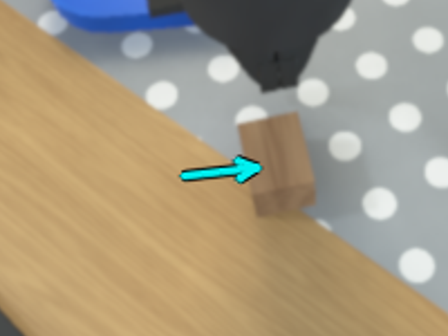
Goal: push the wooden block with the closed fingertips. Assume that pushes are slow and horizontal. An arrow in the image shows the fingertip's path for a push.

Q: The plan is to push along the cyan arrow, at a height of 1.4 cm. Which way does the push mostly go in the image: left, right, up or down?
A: right

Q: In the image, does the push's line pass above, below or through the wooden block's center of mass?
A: Through it

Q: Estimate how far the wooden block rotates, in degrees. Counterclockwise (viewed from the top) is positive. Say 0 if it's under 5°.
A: 0
